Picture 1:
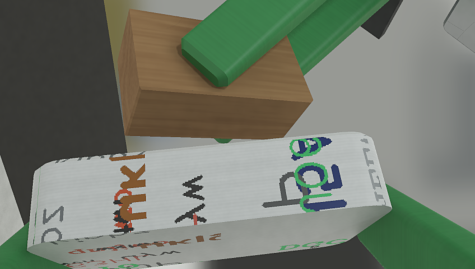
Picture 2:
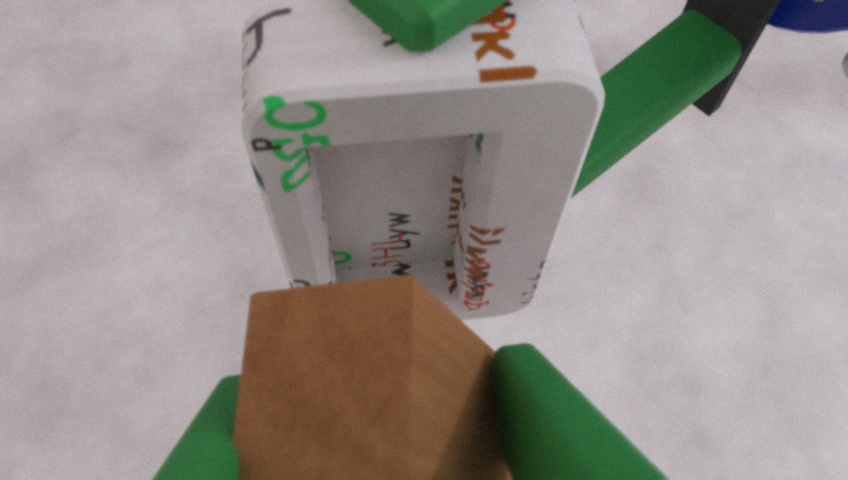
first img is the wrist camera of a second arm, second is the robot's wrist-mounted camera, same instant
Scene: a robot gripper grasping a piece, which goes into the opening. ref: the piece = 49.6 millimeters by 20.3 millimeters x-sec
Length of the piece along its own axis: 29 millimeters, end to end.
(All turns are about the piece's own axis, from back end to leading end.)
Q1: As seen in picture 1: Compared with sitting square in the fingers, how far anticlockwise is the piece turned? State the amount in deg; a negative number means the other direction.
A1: -22.6
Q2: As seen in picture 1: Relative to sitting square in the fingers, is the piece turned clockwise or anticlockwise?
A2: clockwise
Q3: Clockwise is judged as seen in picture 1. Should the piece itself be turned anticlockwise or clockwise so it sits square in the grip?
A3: anticlockwise
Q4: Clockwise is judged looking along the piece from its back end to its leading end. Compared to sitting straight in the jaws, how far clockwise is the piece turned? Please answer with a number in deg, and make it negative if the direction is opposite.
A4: -22.6
